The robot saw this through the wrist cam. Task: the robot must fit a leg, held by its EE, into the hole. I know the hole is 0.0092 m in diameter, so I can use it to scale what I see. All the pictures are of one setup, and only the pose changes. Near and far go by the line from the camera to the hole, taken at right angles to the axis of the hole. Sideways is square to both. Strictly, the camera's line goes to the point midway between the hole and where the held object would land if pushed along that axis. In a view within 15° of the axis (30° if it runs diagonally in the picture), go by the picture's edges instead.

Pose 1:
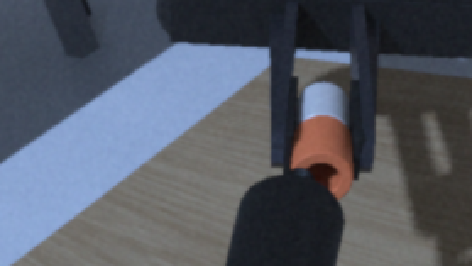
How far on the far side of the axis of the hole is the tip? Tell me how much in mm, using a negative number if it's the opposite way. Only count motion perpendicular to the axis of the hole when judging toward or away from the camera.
0.3
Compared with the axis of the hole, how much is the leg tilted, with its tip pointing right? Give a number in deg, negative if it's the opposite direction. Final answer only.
4
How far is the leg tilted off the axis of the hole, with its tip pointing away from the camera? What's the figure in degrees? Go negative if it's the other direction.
3

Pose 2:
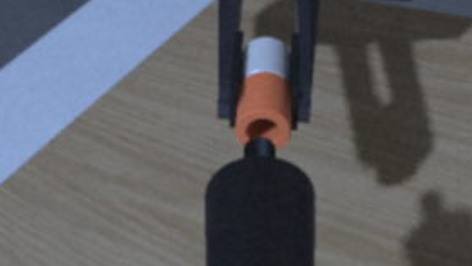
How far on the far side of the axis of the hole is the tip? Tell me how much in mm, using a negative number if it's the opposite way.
-13.4
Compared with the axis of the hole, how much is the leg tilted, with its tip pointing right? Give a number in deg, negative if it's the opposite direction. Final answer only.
-2
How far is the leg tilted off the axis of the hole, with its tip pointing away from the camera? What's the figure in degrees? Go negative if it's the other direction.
2

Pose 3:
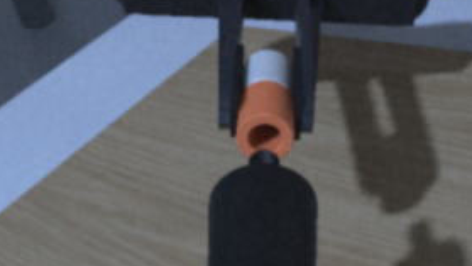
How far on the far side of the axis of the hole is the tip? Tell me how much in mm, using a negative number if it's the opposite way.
-4.5
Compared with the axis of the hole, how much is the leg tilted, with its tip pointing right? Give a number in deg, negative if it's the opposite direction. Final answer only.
-1
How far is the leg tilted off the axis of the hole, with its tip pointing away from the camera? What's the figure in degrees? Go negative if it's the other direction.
0

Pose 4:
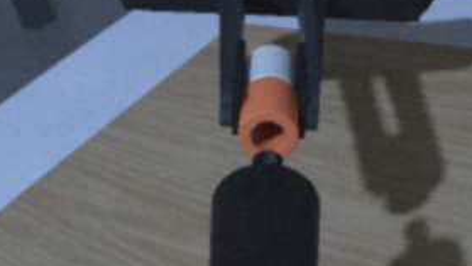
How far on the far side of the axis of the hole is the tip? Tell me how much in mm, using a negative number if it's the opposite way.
0.0
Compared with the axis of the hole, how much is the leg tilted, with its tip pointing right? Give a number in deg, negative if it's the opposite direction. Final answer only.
0
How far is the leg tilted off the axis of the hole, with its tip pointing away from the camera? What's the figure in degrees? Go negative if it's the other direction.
0

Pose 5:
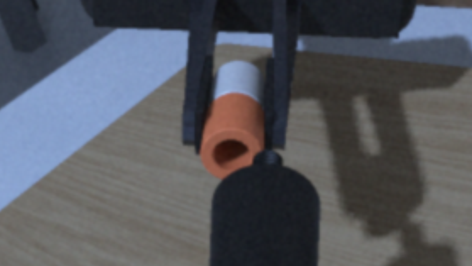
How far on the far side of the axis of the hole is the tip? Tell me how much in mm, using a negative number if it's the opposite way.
0.5
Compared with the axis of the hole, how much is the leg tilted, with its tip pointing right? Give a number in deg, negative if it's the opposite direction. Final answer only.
0
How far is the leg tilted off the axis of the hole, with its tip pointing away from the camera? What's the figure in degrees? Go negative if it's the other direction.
-2

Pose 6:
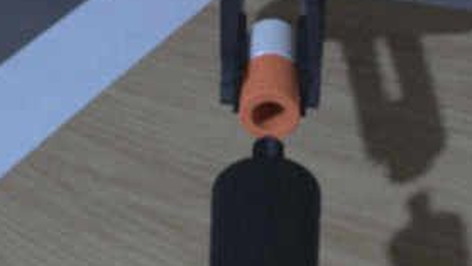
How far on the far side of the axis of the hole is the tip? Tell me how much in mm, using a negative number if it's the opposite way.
-0.5
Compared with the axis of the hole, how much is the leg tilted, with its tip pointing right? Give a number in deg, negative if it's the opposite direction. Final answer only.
0
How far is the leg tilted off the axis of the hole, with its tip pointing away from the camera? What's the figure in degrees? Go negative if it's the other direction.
0

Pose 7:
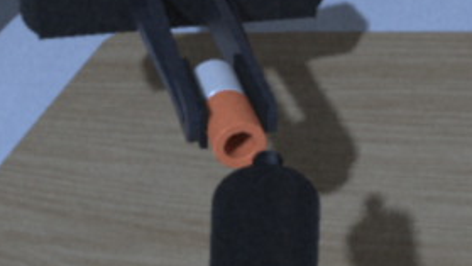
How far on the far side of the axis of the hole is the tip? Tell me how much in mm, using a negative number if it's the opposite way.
-11.8
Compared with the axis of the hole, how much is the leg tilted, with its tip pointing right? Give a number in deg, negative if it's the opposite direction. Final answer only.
15
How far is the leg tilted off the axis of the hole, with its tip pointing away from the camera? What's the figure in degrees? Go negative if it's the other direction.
7

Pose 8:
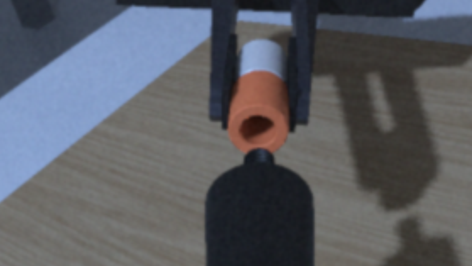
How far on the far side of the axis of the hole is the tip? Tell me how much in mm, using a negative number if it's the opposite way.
1.5
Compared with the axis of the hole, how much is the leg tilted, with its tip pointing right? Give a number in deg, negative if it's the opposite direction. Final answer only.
-2
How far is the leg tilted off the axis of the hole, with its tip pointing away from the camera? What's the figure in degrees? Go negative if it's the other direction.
0
